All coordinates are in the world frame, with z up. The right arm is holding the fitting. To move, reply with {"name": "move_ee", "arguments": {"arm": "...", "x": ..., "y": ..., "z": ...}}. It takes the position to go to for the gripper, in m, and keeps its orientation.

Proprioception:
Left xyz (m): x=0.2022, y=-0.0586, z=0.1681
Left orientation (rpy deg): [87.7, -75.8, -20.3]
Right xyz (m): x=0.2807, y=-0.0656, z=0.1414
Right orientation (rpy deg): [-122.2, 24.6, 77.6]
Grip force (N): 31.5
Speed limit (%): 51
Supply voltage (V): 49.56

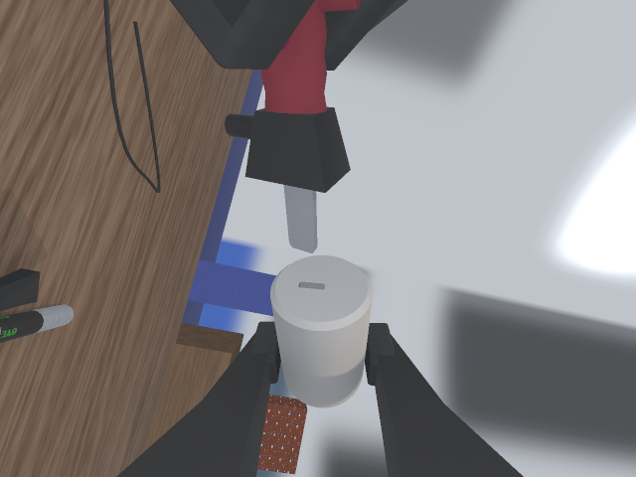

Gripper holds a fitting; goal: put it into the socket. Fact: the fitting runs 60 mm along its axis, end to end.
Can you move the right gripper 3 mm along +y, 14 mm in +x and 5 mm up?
{"name": "move_ee", "arguments": {"arm": "right", "x": 0.2947, "y": -0.0626, "z": 0.1464}}
